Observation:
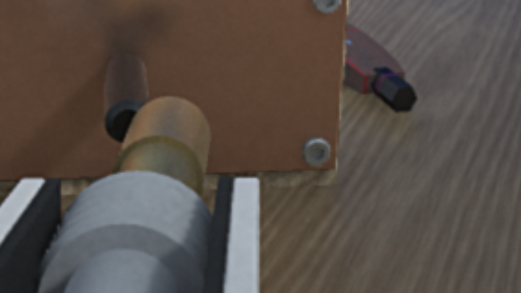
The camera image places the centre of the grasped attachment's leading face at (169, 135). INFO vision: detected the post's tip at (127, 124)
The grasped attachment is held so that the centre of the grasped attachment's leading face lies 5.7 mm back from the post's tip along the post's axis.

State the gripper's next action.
Swing the grasped attachment's back end 10° to the right and 3° away from the viewer, pivoting on its leading end. Move the grasped attachment 7.6 mm to the left and 0.9 mm toward the viewer. Then push it straight on.
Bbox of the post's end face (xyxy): [111, 109, 143, 139]
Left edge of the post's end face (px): (111, 126)
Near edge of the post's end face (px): (126, 109)
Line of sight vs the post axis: 24°
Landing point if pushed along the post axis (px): (167, 122)
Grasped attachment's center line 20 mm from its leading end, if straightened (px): (178, 190)
